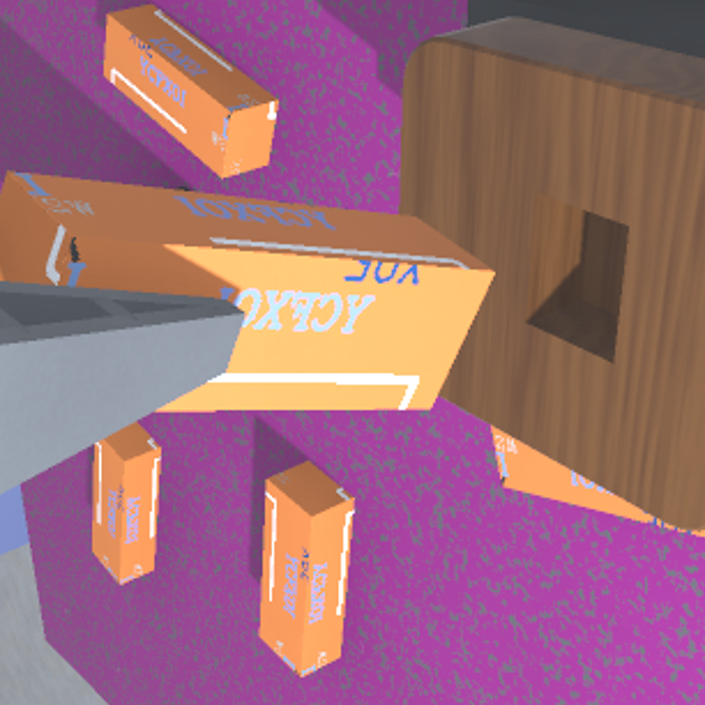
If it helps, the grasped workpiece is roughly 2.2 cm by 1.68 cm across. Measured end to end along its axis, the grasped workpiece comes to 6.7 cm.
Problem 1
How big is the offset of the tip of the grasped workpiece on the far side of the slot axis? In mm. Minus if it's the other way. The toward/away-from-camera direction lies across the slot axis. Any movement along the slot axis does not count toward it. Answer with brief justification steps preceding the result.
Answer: Tip at x=423, y=311, slot at x=574, y=277
Gap along the axis ≈ 31.7 mm
Pushed straight in, it lands at x=577, y=252
Its miss has a component of 12.7 px nearer to the camera
Scale that way ≈ 4.86 px/mm
Offset = 12.7 / 4.86 = 2.6 mm
So: -2.6
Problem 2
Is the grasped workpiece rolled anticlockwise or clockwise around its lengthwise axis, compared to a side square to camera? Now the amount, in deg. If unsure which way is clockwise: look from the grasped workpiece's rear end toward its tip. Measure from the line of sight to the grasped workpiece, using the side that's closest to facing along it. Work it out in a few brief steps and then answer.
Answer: Across its tip, its midline runs from x=393, y=377 to x=454, y=243
Square to the camera, that would run from x=419, y=389 to x=427, y=234
So it's rolled about 27° clockwise
So: clockwise, 27°
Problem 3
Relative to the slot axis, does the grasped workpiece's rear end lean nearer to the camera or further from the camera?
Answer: nearer
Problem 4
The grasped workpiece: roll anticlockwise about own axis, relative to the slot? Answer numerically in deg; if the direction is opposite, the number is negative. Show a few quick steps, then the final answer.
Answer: Across its tip, its midline runs from x=393, y=377 to x=454, y=243
Matched to the slot, that would run from x=401, y=383 to x=446, y=238
So it's rolled about 9° clockwise
So: -9
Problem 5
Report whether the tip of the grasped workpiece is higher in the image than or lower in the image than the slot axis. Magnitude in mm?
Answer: higher, 3.3 mm
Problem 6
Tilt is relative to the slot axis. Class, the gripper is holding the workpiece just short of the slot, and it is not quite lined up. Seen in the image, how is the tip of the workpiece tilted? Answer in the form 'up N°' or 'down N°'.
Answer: down 16°
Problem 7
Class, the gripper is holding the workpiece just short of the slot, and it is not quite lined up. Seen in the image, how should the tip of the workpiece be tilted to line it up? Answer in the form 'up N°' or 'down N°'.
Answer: up 16°
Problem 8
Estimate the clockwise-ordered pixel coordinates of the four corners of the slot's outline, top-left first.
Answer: x=535, y=192, x=629, y=226, x=613, y=363, x=525, y=322
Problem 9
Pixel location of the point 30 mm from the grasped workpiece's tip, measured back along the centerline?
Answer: x=262, y=303
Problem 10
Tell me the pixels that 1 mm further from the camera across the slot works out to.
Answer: 4.8
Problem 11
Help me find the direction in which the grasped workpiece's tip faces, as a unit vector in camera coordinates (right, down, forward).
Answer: [0.83, 0.05, 0.56]
